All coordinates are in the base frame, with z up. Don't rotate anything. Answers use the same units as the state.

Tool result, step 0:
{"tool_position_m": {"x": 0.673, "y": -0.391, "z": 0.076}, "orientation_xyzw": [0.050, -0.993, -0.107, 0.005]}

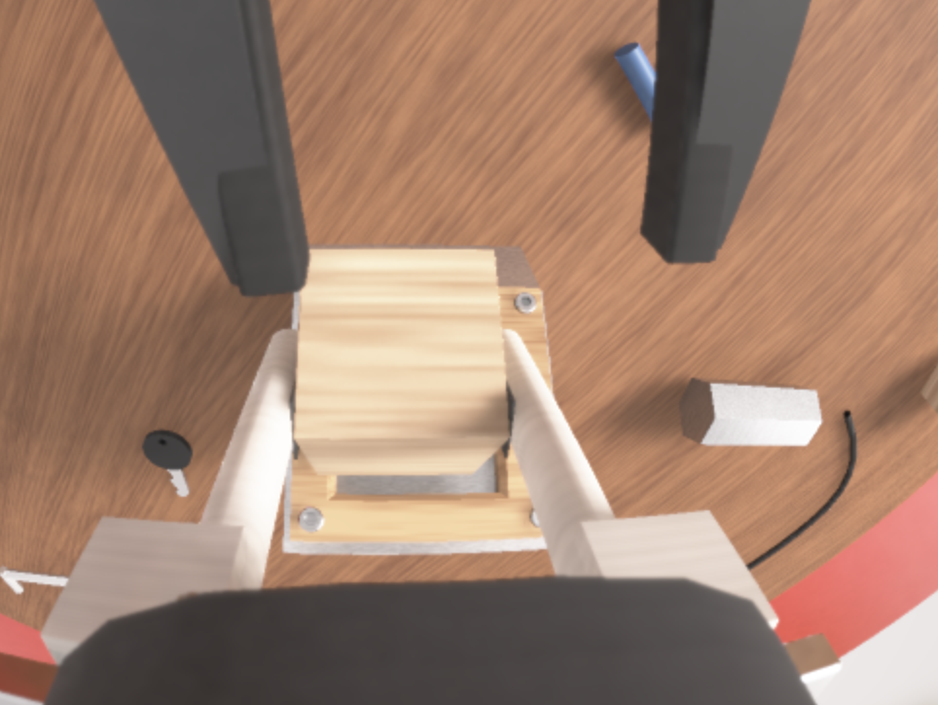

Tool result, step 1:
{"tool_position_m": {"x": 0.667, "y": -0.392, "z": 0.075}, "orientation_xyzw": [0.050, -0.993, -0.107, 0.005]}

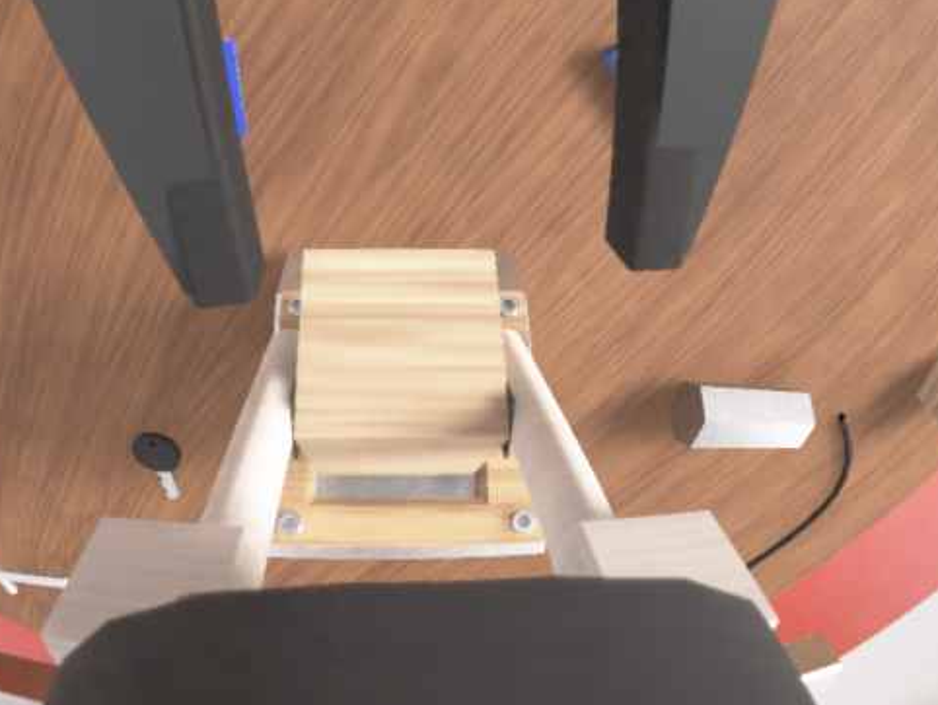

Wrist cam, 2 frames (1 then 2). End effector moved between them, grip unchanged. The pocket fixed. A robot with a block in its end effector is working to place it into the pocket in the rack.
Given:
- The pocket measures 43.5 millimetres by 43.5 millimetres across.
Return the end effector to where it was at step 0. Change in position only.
{"x": 0.006, "y": 0.001, "z": 0.001}
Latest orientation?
[0.050, -0.993, -0.107, 0.005]
